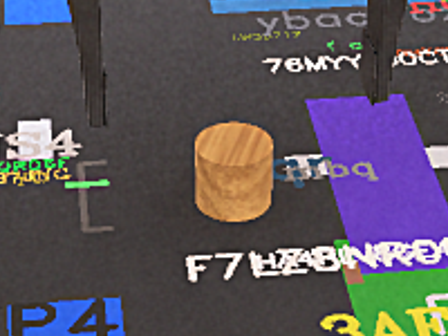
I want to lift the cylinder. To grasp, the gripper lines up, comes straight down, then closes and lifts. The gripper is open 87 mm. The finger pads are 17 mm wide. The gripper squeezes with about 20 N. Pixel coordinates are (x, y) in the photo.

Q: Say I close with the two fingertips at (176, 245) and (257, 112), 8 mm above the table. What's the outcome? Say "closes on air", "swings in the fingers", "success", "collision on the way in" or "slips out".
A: success
